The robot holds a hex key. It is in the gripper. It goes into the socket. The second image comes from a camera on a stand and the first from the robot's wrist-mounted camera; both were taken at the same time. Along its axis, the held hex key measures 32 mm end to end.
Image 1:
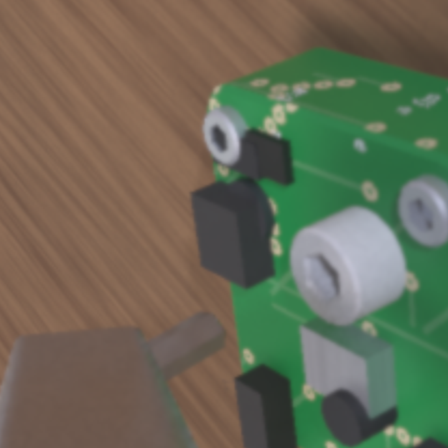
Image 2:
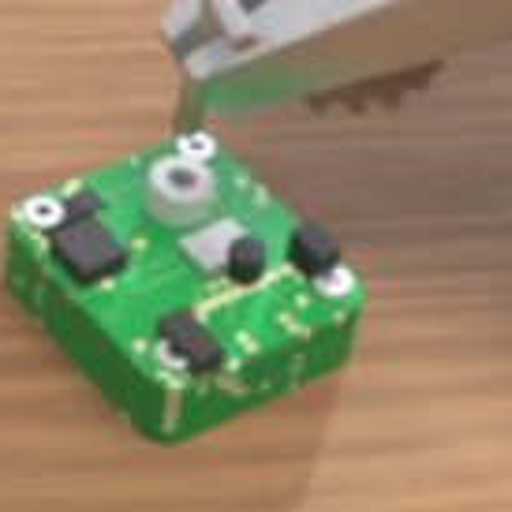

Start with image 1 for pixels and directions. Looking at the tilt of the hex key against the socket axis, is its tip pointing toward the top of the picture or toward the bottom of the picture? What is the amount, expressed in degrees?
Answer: up, 4°
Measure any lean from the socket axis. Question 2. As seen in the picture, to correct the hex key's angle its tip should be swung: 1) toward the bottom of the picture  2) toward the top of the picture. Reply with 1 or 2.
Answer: 1
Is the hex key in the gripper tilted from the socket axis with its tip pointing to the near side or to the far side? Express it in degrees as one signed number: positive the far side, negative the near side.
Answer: -3
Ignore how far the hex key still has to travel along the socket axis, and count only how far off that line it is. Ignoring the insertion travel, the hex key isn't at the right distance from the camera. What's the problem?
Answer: It's too far from the camera.
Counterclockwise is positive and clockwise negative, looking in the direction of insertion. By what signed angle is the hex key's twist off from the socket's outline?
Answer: -13°
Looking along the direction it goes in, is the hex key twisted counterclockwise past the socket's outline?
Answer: No.
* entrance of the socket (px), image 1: (322, 278)
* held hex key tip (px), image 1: (214, 327)
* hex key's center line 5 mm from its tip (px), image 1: (174, 351)
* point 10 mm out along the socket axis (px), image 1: (244, 316)
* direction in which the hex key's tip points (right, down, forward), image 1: [0.82, -0.46, 0.34]
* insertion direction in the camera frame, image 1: [0.84, -0.39, 0.38]
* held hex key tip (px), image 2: (184, 131)
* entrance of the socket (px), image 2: (182, 177)
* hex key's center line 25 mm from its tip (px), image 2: (211, 20)
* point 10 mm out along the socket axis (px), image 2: (189, 132)
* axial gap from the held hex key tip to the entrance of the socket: 12.2 mm
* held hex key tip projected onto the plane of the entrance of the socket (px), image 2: (176, 185)
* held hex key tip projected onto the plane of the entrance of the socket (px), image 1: (309, 281)
